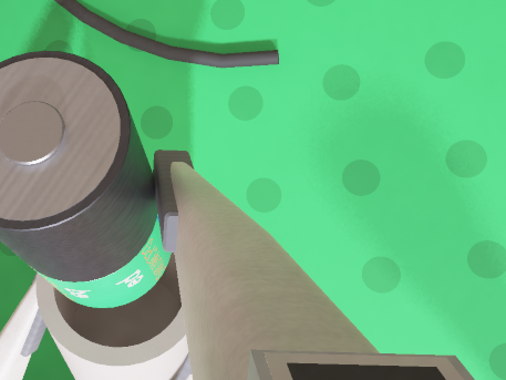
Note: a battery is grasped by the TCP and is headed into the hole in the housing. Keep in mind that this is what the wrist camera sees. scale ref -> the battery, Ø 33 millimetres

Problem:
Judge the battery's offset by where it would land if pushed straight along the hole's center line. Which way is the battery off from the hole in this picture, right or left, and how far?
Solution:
Left, 1.3 mm

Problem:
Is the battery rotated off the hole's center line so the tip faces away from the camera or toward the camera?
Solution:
Away

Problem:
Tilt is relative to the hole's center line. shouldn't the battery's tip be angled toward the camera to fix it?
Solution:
yes

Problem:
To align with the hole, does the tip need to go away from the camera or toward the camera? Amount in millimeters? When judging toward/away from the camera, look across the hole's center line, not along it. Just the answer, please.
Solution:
Toward, 5.5 mm

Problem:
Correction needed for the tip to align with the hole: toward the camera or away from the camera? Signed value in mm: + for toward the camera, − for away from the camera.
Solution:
+5.5

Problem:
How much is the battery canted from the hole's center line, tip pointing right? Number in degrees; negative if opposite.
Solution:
+8

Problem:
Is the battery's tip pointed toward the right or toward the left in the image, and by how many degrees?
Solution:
Toward the right, 8°
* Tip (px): (106, 240)
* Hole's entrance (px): (119, 280)
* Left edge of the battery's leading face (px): (42, 257)
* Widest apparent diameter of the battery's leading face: 135 px
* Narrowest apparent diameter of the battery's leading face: 126 px
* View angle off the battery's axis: 20°
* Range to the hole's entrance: 18.1 cm
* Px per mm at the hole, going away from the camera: 3.7
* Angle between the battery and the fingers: 43°
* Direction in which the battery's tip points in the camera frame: [0.17, 0.40, 0.90]
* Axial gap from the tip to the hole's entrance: 14.0 mm
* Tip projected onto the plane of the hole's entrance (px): (110, 262)
